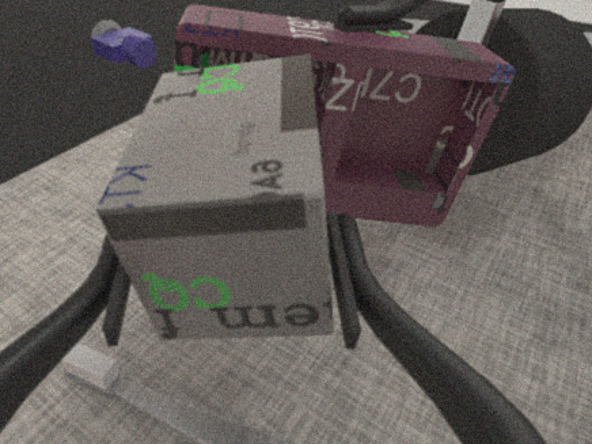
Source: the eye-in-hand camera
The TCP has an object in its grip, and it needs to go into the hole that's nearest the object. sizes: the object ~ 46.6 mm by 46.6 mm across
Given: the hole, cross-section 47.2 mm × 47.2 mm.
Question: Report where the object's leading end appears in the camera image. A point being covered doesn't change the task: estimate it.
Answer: (246,127)

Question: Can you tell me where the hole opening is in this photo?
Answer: (258,118)

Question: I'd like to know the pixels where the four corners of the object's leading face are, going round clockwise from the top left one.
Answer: (166,74), (307,56), (316,173), (198,184)

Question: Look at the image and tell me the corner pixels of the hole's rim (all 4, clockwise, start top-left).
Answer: (198,45), (337,63), (308,178), (190,165)

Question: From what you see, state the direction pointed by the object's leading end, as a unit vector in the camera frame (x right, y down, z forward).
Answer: [0.08, -0.64, 0.77]

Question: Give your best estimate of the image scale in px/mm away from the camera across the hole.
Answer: 2.5

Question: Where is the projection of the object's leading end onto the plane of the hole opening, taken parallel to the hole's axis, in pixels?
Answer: (246,112)

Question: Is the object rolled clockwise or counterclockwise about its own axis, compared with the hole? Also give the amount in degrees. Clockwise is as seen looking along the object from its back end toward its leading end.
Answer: Counterclockwise, 17°

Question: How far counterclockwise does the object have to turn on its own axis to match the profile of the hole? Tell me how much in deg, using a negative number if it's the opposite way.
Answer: -17

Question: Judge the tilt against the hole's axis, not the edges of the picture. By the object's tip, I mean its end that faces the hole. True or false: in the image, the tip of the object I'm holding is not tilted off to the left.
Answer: True

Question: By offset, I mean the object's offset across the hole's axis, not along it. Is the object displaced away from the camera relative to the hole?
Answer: No

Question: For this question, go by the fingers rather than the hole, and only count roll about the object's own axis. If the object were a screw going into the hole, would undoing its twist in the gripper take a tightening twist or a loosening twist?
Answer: It would take a tightening twist of 11 degrees.

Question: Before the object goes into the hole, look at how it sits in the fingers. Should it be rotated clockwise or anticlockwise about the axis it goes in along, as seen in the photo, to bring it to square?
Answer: It should be rotated clockwise.

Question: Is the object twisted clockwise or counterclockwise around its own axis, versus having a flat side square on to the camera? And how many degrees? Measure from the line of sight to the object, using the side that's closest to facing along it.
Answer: Counterclockwise, 16°

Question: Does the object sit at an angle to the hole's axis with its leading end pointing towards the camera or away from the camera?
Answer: Towards

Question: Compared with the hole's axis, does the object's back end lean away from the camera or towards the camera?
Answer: Away
